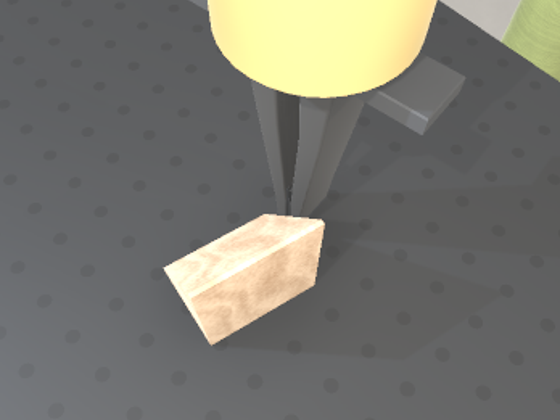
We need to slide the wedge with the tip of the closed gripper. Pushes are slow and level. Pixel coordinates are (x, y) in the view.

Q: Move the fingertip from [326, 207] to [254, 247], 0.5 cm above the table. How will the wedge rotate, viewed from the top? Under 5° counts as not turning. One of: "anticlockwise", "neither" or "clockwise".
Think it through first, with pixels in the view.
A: In the view, it goes mostly left.
The center of mass is at [243, 270]. Projected to the push's height, it's at [245, 283].
The push's line passes above the center of mass.
Pushing left, above the center of mass, turns it counterclockwise.
Answer: anticlockwise
